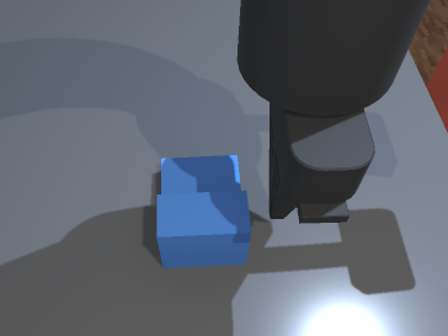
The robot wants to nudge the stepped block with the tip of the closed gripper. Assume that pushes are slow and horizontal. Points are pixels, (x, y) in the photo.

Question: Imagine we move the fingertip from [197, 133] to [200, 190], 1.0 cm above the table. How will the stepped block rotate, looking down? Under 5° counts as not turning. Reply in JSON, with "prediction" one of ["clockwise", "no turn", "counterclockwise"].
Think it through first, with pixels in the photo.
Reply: In the photo, it goes mostly down.
The center of mass is at [202, 214]. Projected to the push's height, it's at [202, 219].
The push's line passes through the center of mass.
Pushing down, through the center of mass, slides it with almost no turn.
Answer: {"prediction": "no turn"}
